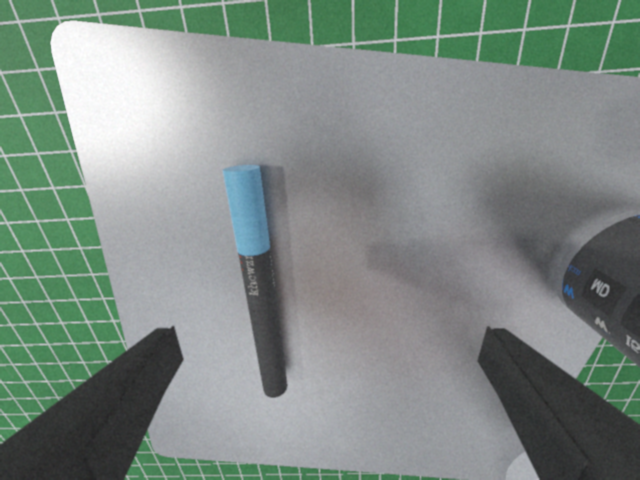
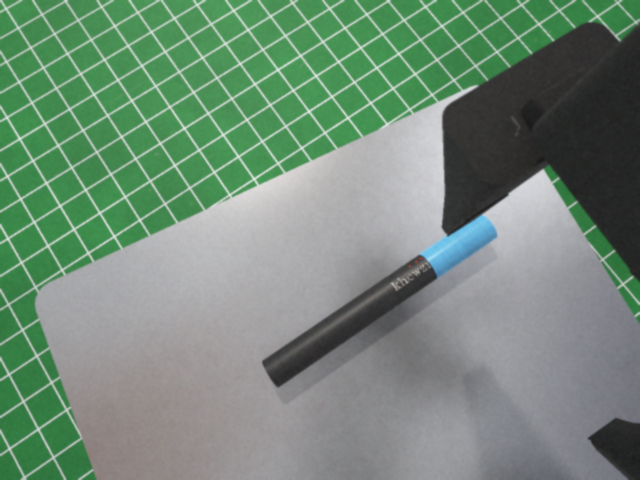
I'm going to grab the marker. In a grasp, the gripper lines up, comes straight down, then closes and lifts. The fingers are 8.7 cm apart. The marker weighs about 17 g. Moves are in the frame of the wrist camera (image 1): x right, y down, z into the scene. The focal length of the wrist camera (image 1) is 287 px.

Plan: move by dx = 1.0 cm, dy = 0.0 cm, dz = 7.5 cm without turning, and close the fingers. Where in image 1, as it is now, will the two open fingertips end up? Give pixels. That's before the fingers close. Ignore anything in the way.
(263, 295) and (422, 295)

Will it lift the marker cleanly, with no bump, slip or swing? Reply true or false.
false

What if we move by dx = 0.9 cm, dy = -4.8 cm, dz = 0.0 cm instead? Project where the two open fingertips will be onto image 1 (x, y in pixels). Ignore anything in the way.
(211, 177) and (514, 173)

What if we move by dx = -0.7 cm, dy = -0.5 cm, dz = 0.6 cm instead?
(167, 319) and (447, 320)

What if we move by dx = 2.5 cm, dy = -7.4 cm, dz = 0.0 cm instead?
(265, 90) and (569, 83)

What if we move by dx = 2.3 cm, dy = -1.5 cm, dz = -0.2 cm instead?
(256, 291) and (569, 291)

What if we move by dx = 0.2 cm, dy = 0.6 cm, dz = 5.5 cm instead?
(238, 315) and (420, 315)
